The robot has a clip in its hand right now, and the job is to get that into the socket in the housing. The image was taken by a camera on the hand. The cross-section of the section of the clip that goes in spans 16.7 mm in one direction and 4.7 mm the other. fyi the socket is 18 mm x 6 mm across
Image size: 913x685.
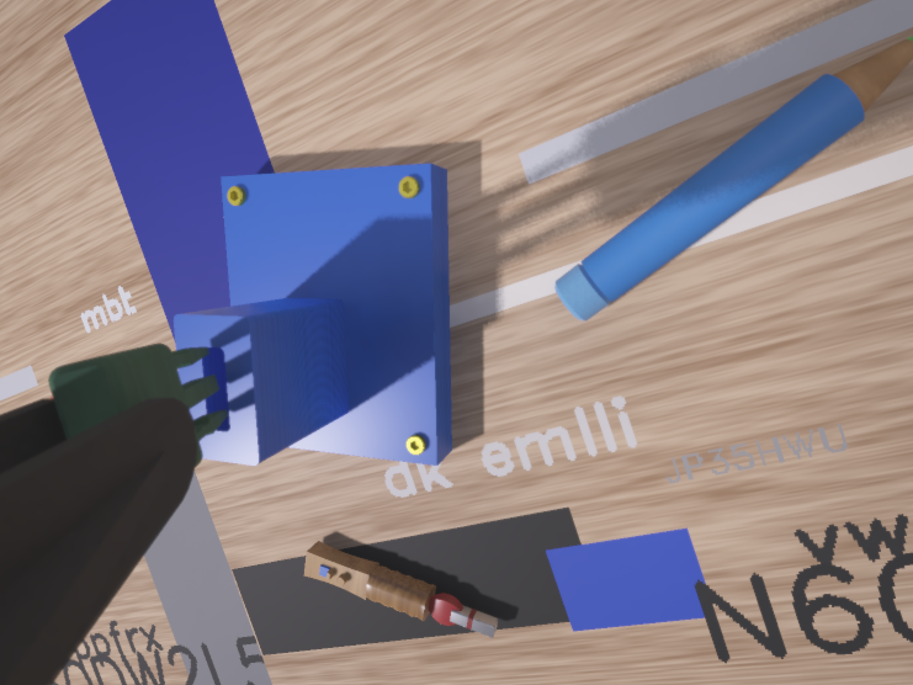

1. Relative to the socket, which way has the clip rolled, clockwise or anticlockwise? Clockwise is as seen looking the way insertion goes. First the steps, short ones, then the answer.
Across its tip, its midline runs from [195, 349] to [216, 419]
Matched to the socket, that would run from [204, 347] to [207, 421]
So it's rolled about 14° anticlockwise
So: anticlockwise
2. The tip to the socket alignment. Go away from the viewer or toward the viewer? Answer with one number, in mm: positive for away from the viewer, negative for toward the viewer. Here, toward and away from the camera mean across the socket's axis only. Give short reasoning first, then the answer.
Tip at [205, 384], socket at [215, 389]
Gap along the axis ≈ 2.4 mm
Pushed straight in, it lands at [214, 381]
Its miss has a component of 1.8 px toward the viewer
Scale that way ≈ 3.72 px/mm
Offset = 1.8 / 3.72 = 0.5 mm
So: 0.5
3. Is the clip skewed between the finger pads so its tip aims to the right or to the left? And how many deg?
left, 12°
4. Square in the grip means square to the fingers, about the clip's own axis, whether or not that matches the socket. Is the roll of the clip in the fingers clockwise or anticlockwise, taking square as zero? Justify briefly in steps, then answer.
Across its tip, its midline runs from [195, 349] to [216, 419]
Square in the fingers, that would run from [205, 347] to [206, 421]
So it's rolled about 14° anticlockwise
So: anticlockwise
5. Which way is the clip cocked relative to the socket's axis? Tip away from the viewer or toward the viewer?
away
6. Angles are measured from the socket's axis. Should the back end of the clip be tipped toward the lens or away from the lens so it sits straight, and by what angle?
Away from the lens, 30°
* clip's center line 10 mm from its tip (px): [190, 393]
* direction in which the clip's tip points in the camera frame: [-0.20, -0.05, 0.98]
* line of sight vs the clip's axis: 17°
